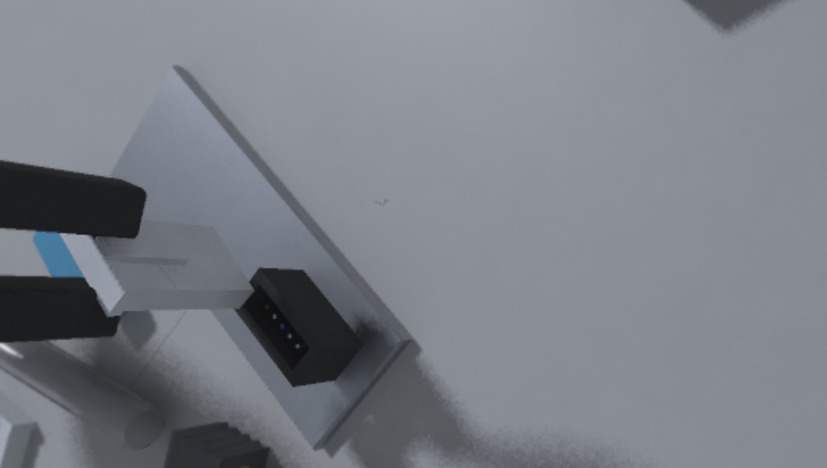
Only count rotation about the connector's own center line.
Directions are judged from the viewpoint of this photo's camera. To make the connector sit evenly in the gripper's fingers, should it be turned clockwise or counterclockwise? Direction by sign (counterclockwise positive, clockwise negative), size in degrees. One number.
30
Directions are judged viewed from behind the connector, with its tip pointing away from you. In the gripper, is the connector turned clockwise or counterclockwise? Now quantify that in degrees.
Clockwise, 30°
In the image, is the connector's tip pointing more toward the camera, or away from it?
Away
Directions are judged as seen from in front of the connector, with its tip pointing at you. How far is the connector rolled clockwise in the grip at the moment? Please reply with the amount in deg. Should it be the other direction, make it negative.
-30
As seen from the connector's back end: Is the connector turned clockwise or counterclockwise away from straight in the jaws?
Clockwise
